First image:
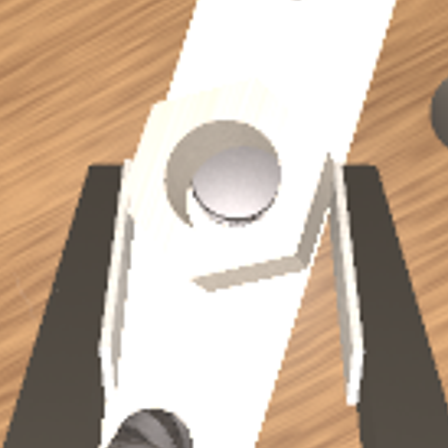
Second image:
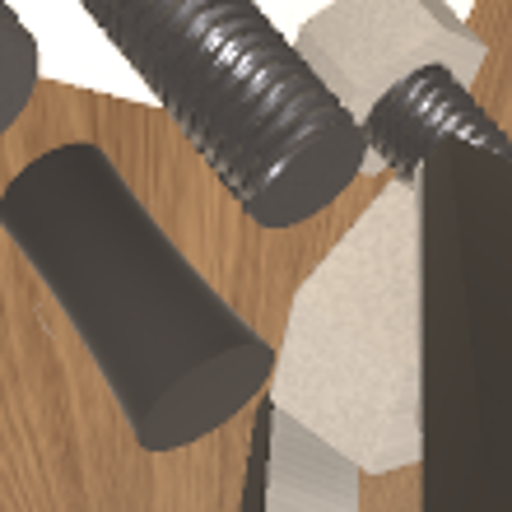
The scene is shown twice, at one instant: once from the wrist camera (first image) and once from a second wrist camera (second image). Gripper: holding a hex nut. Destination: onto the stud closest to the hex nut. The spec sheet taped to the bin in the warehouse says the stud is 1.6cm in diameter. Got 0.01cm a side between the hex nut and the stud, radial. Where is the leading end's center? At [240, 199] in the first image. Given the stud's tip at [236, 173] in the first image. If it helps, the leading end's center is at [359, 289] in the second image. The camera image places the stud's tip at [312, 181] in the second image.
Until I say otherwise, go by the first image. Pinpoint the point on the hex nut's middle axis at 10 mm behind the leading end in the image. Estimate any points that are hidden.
[227, 182]
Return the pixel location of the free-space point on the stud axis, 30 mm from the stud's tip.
[237, 156]
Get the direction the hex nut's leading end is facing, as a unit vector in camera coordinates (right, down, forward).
[0.24, 0.19, 0.95]
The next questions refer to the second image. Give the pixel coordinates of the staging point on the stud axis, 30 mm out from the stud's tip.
[482, 387]
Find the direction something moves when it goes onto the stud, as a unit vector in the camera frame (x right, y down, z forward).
[-0.57, -0.74, 0.35]
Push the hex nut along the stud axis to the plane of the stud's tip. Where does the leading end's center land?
[278, 189]
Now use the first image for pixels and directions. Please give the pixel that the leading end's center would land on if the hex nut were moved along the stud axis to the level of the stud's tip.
[239, 203]
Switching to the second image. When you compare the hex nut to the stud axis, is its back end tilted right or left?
right
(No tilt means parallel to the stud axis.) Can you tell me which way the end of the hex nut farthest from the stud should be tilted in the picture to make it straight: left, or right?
Left
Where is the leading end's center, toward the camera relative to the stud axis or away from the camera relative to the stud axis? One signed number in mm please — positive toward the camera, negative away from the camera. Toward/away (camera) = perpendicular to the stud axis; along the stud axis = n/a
+3.6
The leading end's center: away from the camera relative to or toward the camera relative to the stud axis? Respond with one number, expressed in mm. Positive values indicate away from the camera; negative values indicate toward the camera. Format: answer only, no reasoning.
-3.6
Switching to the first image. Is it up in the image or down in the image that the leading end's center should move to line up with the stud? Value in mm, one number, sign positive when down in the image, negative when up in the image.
-4.9
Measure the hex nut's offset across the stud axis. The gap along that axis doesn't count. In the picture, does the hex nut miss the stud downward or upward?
It misses downward in the picture.
